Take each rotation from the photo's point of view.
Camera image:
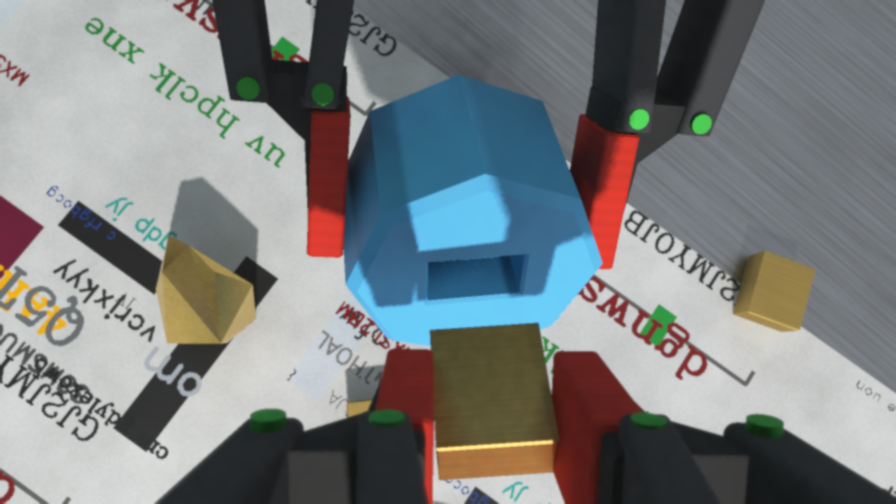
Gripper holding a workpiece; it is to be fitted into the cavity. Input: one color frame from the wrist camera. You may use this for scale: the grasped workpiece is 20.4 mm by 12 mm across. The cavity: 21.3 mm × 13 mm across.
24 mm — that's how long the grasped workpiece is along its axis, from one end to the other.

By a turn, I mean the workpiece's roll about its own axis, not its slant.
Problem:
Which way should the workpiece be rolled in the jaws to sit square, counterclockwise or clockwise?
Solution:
Clockwise
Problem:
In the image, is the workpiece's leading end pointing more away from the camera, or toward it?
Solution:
Away
